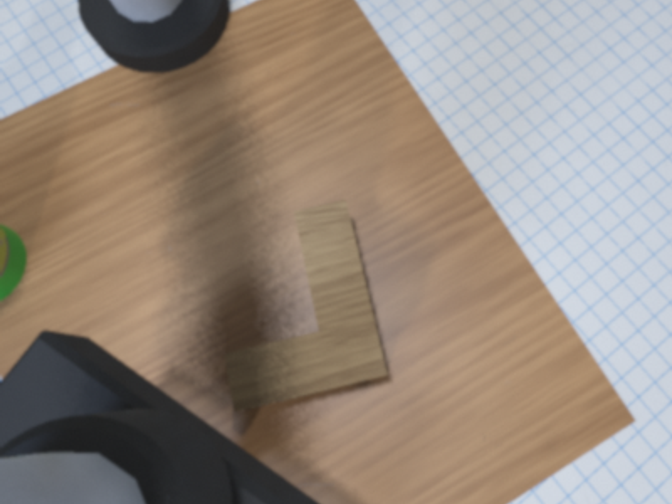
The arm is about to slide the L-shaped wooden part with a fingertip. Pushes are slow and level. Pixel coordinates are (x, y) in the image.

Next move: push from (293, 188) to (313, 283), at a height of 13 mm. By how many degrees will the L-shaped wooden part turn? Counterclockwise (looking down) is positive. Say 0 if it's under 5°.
0

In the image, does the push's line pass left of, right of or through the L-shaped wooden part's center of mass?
Through it

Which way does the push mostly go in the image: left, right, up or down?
down
